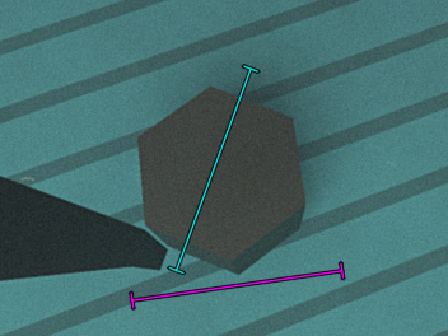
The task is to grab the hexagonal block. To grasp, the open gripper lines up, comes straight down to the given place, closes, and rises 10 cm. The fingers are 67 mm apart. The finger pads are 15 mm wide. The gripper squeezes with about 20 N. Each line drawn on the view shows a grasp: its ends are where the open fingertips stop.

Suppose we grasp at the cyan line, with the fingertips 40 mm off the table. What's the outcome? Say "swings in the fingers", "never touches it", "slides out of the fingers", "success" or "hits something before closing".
never touches it
